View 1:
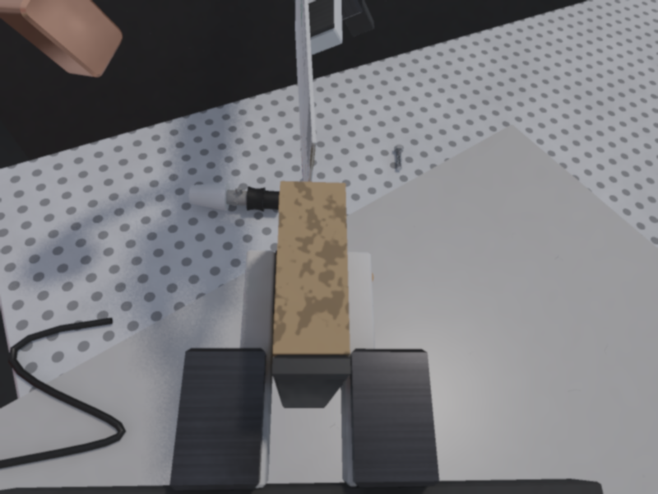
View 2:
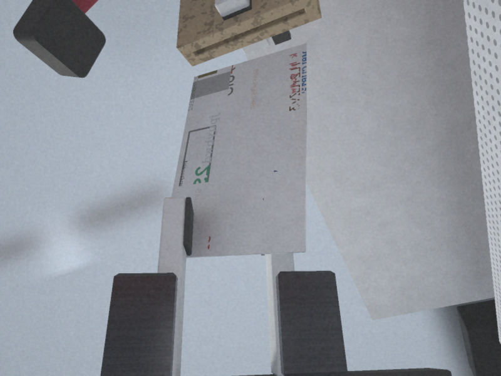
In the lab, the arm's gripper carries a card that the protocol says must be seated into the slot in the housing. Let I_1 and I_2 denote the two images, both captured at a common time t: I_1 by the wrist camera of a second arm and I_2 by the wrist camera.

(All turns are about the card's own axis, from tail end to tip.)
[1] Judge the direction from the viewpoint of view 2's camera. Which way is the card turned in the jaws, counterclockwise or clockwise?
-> Counterclockwise
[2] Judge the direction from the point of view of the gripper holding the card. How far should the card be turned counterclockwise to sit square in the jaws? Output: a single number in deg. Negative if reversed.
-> -30.0
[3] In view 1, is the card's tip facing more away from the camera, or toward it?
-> Toward
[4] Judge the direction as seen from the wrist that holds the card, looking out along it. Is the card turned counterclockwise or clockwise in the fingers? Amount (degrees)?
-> 30.0° counterclockwise
